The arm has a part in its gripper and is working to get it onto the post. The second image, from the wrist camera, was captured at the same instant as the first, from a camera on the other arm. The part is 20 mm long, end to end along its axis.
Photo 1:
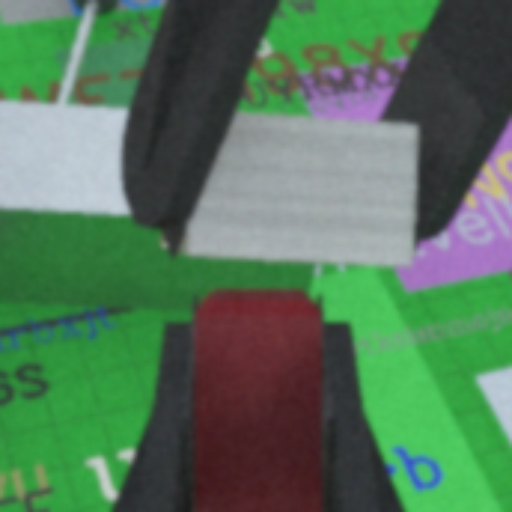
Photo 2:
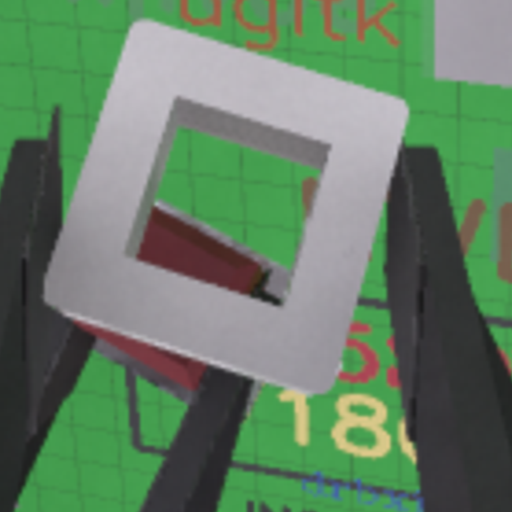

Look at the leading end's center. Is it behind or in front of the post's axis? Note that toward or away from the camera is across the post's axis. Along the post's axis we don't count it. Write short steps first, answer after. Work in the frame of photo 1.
Leading end at [278, 256], post at [258, 293]
Gap along the axis ≈ 4.6 mm
Pushed straight on, it lands at [279, 286]
Its miss has a component of 7.2 px away from the viewer
Scale that way ≈ 0.67 px/mm
Offset = 7.2 / 0.67 = 10.7 mm
Answer: behind
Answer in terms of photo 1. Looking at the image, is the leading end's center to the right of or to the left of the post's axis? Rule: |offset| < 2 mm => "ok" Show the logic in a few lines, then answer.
Leading end at [278, 256], post at [258, 293]
Gap along the axis ≈ 4.6 mm
Pushed straight on, it lands at [279, 286]
Its miss has a component of 20.9 px to the right
Scale that way ≈ 6.77 px/mm
Offset = 20.9 / 6.77 = 3.1 mm
Answer: right
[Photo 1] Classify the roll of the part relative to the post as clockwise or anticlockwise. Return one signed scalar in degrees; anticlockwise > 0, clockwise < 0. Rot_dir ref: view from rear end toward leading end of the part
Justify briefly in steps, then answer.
Across its leading end, its midline runs from [171, 250] to [382, 261]
Matched to the post, that would run from [171, 249] to [386, 262]
So it's rolled about 11° anticlockwise
Answer: 11
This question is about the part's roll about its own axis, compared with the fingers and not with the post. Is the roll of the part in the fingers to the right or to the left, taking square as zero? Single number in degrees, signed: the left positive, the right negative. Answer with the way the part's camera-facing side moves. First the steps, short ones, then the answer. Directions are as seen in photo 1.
Across its leading end, its midline runs from [171, 250] to [382, 261]
Square in the fingers, that would run from [180, 252] to [370, 260]
So it's rolled about 16° to the left
Answer: 16
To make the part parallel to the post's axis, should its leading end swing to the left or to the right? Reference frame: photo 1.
right
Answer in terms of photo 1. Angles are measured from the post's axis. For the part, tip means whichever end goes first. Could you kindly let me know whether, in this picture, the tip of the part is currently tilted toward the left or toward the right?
The tip is tilted toward the left.
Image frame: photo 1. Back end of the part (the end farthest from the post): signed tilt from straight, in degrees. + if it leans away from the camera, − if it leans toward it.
2°
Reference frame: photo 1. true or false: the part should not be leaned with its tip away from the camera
false
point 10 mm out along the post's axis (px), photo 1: [258, 223]
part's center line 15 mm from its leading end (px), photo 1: [284, 157]
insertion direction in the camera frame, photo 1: [0.00, 1.00, -0.07]
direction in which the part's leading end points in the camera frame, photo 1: [-0.06, 0.99, -0.11]
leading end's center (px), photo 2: [226, 220]
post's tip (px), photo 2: [164, 291]
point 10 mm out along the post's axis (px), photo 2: [156, 285]
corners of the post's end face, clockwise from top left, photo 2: [144, 217], [236, 268], [185, 367], [92, 314]
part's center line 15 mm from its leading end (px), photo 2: [228, 205]
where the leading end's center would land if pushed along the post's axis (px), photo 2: [229, 224]
